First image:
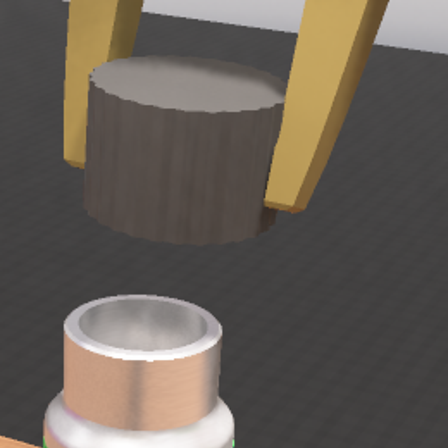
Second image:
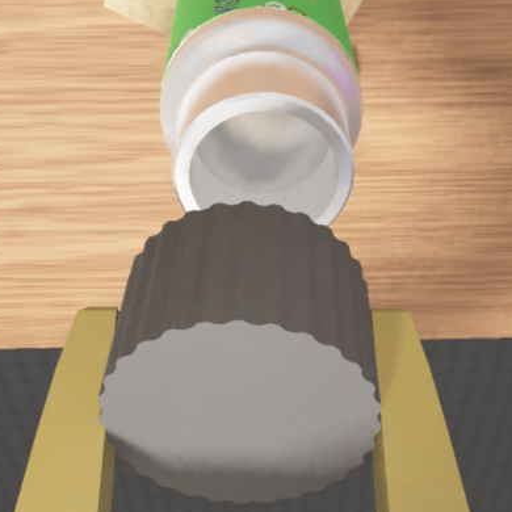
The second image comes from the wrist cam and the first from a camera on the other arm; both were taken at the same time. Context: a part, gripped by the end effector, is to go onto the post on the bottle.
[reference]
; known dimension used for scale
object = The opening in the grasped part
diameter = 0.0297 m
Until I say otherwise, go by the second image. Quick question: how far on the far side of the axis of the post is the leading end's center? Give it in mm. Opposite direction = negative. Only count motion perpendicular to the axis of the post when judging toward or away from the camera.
7
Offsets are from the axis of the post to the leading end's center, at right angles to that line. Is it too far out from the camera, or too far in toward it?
Too far out from the camera, 7 mm.
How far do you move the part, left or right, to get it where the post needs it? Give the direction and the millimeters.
3 mm right
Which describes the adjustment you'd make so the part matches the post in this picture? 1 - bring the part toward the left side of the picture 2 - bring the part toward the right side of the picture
2
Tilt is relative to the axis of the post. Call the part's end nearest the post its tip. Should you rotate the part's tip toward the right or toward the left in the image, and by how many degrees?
Toward the left, 2°
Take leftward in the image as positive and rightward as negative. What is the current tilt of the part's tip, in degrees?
-2°
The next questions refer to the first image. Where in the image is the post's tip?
(143, 323)
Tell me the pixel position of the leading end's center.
(179, 208)
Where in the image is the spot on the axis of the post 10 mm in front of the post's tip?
(145, 272)
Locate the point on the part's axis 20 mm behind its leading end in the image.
(189, 98)
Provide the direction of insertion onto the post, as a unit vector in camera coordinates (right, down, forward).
[-0.04, 0.89, 0.46]
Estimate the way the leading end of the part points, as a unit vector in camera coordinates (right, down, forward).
[-0.07, 0.87, 0.49]
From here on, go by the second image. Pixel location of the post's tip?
(263, 179)
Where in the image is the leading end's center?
(247, 301)
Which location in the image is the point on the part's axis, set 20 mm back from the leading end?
(241, 406)
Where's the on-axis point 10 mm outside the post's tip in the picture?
(264, 216)
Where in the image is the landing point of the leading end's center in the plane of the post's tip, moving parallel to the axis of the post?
(247, 218)
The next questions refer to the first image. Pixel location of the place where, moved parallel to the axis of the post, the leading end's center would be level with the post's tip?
(174, 313)
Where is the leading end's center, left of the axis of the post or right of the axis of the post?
Right
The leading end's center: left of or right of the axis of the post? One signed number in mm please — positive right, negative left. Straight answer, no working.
6
